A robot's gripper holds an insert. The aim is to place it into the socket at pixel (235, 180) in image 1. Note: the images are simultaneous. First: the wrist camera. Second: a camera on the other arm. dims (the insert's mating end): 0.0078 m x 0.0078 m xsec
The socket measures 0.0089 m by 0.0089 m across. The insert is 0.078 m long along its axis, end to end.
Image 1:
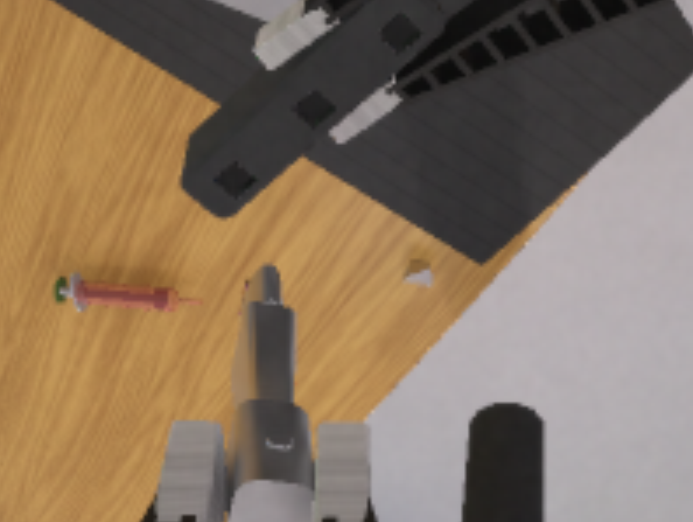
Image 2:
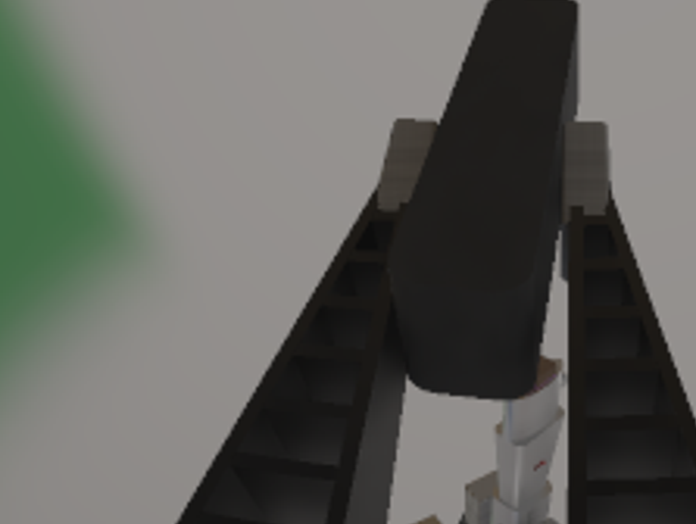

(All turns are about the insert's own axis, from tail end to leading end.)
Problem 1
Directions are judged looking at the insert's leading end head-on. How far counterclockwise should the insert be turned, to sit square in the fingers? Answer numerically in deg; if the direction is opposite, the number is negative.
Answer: -13

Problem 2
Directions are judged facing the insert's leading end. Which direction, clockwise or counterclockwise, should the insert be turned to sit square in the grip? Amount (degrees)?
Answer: 13 degrees clockwise

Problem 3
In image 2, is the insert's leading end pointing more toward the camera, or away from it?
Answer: Toward
